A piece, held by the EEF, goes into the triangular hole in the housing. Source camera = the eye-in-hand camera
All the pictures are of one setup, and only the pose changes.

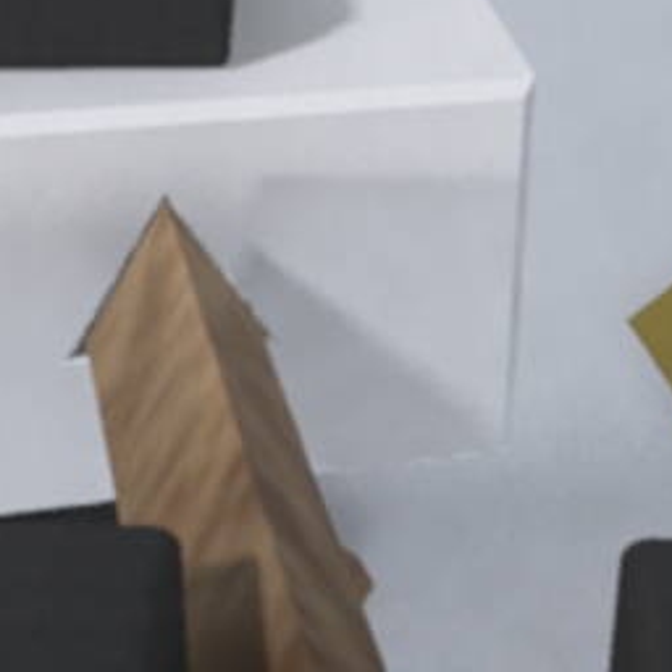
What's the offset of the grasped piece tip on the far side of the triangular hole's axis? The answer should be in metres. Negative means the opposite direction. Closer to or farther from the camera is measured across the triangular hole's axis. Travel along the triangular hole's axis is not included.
-0.004
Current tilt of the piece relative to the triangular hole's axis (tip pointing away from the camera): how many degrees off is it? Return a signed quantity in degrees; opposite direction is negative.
0
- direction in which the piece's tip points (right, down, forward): [-0.30, -0.40, 0.86]

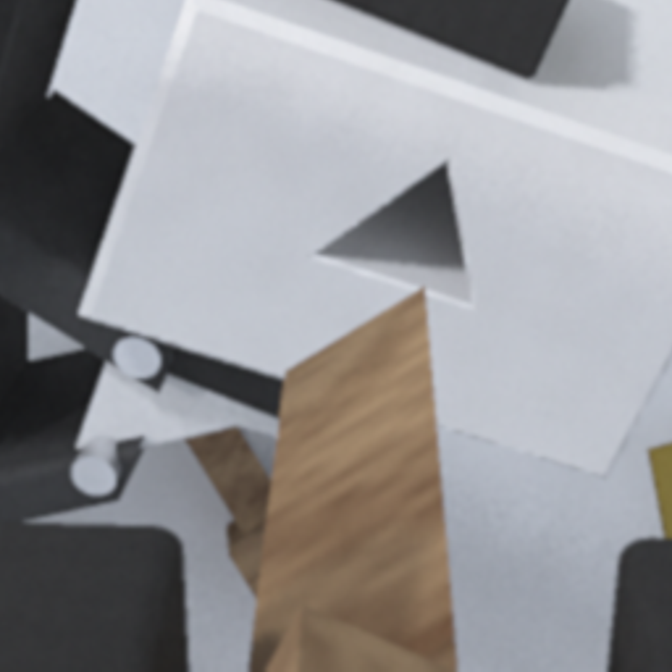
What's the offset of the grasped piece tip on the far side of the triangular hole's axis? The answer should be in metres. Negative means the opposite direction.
-0.004
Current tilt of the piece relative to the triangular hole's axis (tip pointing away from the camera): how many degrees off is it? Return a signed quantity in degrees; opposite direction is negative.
+11
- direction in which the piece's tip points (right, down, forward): [-0.04, -0.23, 0.97]

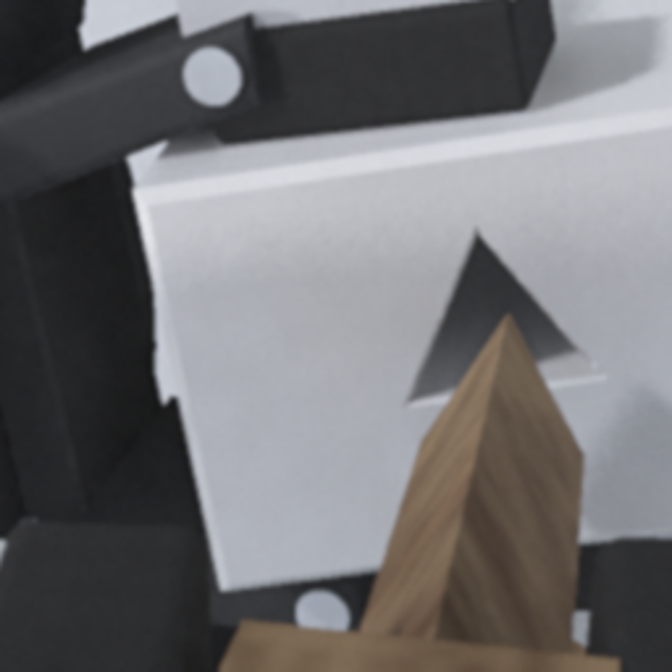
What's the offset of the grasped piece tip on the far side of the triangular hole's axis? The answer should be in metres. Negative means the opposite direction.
+0.002
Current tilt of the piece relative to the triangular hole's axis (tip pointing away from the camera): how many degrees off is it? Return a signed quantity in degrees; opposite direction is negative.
+4
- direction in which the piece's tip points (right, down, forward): [0.13, -0.16, 0.98]
